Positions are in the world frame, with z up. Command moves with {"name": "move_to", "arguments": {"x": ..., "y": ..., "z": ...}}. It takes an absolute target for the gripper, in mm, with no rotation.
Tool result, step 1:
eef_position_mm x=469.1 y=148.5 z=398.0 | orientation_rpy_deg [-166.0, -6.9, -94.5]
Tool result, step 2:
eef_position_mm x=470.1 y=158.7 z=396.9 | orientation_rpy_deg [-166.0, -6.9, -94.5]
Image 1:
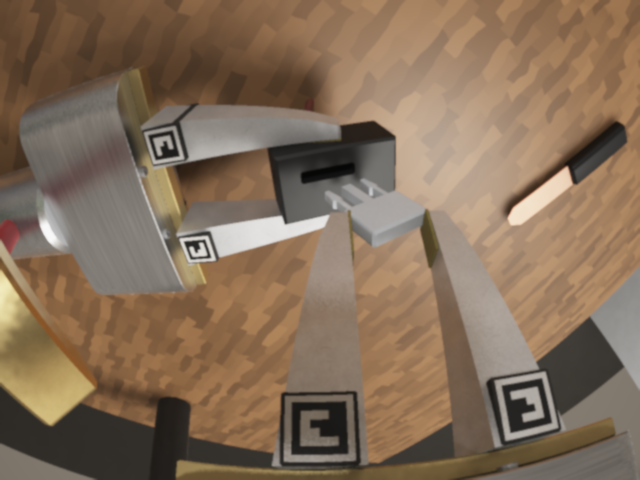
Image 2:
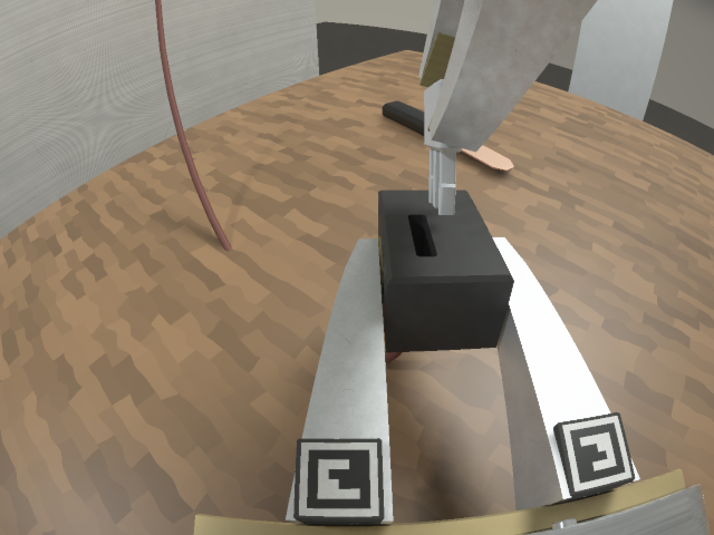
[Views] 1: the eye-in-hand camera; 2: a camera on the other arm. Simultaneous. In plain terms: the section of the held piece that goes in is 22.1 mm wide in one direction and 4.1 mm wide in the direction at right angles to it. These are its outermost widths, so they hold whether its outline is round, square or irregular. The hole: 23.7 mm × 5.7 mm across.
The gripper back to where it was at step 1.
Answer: {"name": "move_to", "arguments": {"x": 469.1, "y": 148.5, "z": 398.0}}
